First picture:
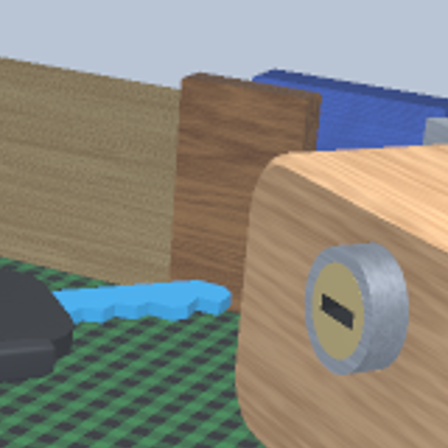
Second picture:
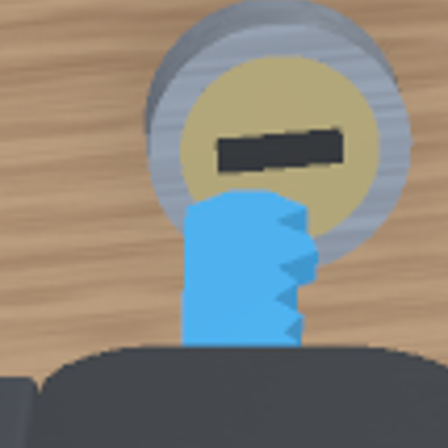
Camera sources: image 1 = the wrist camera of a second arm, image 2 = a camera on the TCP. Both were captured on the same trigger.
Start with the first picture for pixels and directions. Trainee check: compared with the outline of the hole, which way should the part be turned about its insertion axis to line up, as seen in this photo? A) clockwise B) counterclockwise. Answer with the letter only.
B
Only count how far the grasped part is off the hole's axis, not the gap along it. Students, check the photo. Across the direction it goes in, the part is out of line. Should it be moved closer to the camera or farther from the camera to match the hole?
Closer
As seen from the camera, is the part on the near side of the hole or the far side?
far
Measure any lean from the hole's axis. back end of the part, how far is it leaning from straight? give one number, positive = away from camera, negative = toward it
+3.0°
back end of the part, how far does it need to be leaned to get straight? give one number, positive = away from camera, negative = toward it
-3.0°
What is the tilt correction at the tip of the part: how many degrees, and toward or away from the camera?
3.0° away from the camera
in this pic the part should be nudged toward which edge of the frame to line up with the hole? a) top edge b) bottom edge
b
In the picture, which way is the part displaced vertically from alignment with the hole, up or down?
Up
